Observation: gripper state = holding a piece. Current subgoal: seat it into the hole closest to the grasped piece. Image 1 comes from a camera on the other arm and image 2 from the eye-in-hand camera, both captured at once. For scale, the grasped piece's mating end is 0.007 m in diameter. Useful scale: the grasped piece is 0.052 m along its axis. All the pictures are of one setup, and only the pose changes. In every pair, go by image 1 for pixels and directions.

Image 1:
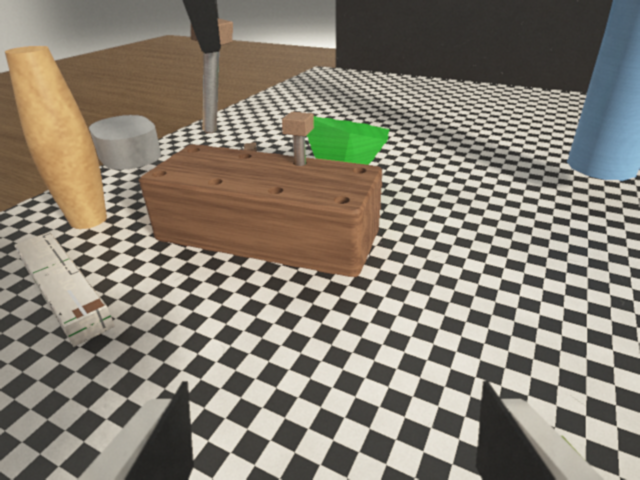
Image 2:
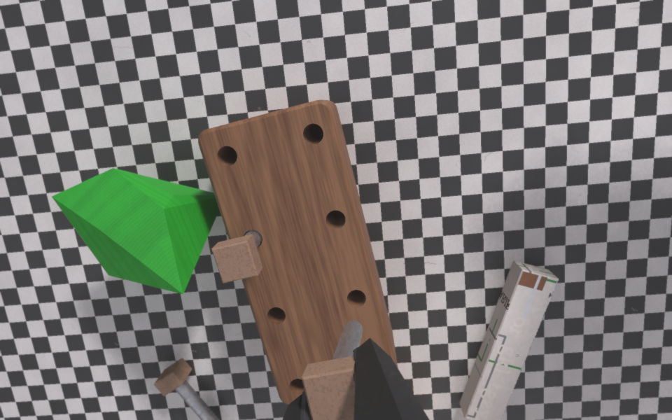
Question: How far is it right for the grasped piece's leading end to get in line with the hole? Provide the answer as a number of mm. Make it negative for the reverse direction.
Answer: -1.4
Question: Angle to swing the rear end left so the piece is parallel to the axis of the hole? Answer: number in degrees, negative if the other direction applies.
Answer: 10
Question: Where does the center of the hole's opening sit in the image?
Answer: (215, 181)

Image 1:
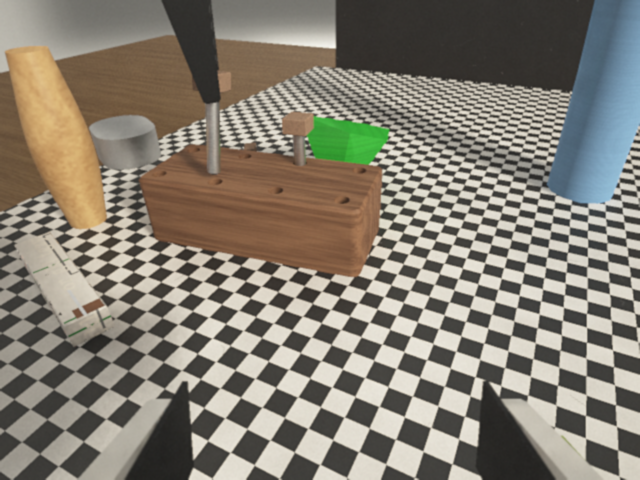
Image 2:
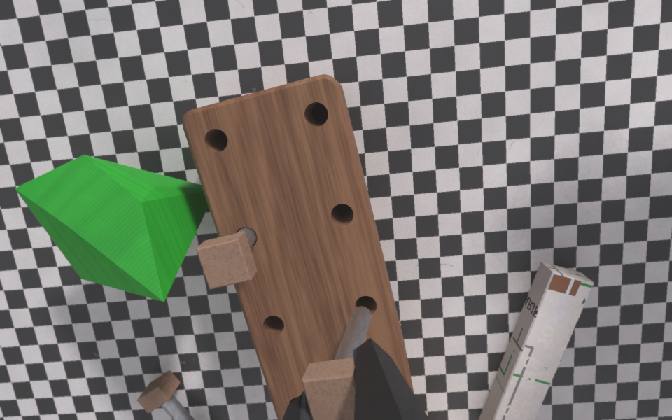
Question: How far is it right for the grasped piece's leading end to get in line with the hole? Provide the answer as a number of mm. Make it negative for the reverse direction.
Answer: -0.2
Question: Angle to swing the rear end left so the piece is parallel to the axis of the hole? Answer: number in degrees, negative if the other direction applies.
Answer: 8
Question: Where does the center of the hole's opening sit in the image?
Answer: (215, 181)
